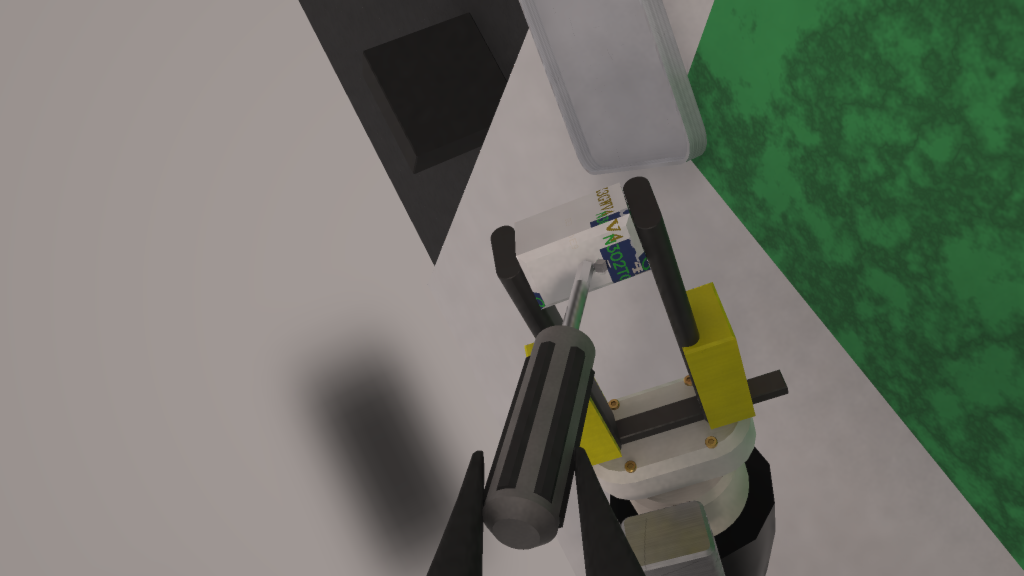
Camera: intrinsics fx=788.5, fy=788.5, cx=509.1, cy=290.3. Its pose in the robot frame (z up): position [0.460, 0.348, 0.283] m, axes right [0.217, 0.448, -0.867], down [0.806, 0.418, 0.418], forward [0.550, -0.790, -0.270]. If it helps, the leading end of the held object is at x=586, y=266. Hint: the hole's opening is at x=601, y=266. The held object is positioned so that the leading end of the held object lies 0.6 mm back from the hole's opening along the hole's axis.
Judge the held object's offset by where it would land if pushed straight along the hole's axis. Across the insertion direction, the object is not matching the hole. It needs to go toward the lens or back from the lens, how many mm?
Back from the lens, 1.6 mm.

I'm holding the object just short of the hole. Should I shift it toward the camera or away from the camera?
I should shift it away from the camera.

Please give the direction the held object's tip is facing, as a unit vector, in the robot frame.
[-0.01, -0.76, -0.65]

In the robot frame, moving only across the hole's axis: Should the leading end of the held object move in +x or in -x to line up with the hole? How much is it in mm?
+x, 1.5 mm

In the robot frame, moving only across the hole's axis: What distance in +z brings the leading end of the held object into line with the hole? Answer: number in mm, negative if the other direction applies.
-3.7

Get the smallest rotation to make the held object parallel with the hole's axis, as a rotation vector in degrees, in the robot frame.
[-15, -2, 2]

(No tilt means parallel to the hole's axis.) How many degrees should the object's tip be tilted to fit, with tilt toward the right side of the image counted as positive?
-14.8°

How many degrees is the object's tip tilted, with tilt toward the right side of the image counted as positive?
14.8°

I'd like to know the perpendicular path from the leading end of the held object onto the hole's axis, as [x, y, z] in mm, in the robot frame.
[1.5, 1.9, -3.7]

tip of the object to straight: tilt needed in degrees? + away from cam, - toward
+2.7°

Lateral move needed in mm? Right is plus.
4.2 mm

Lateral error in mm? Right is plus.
-4.2 mm
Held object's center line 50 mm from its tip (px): x=555, y=384
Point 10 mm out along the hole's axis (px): x=605, y=284
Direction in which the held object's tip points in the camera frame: [0.22, -0.59, 0.77]
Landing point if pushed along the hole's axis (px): x=586, y=265
